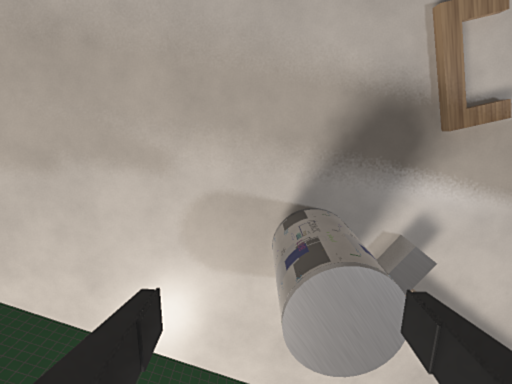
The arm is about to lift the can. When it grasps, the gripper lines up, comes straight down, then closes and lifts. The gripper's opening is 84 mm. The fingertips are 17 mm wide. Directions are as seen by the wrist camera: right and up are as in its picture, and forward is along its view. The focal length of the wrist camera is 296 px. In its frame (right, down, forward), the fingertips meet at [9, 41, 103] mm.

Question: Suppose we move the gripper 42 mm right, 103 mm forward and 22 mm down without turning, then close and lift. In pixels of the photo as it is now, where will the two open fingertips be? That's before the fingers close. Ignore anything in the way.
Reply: [269, 282] and [390, 283]

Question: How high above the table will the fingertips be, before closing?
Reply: 72 mm

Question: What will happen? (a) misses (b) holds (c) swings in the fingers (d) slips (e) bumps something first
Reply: b
